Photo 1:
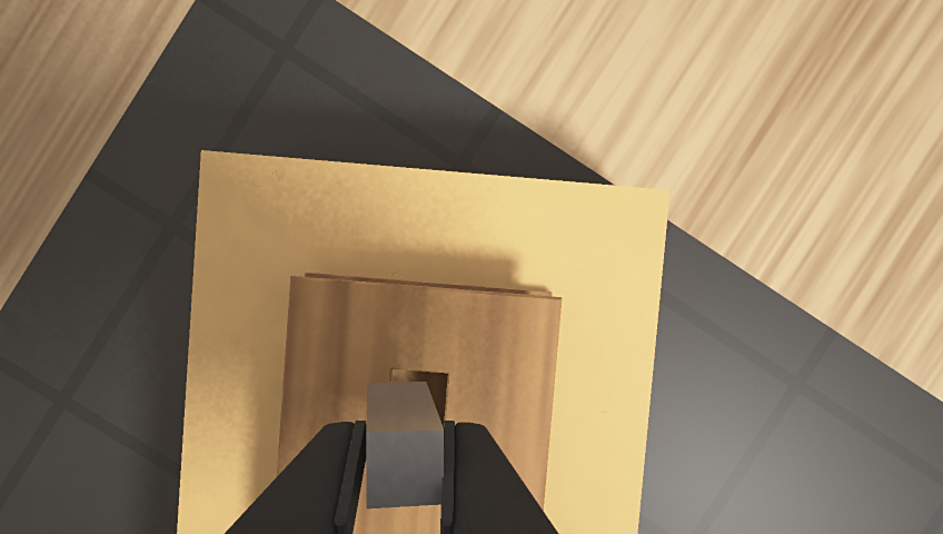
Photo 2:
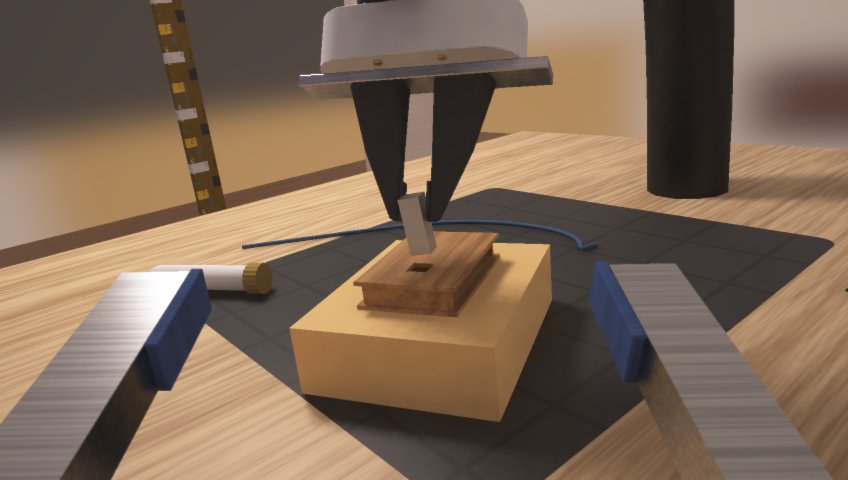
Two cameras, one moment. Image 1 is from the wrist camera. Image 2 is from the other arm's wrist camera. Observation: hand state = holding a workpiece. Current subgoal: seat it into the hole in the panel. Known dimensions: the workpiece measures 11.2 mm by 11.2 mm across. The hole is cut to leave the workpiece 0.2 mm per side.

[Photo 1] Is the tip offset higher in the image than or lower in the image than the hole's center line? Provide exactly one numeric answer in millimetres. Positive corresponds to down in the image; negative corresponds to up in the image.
-0.1
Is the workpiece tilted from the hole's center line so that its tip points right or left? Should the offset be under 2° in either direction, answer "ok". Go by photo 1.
left
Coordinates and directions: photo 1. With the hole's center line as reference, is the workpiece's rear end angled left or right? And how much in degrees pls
right, 7.0°
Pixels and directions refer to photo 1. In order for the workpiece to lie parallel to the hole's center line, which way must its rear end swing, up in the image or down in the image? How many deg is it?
up, 0.6°
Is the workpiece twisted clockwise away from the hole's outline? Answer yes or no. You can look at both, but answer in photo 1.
No
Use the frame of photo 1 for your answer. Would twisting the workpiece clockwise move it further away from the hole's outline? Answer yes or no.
No
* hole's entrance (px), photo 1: [417, 399]
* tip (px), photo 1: [396, 411]
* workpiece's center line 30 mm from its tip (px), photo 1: [405, 467]
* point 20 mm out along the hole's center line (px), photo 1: [411, 427]
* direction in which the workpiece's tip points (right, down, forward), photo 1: [-0.15, -0.06, 0.99]
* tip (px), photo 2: [424, 251]
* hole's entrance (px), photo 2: [419, 267]
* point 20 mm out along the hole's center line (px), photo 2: [415, 231]
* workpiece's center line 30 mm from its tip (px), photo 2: [411, 196]
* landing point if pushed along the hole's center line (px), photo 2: [425, 267]
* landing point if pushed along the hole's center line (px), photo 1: [400, 399]
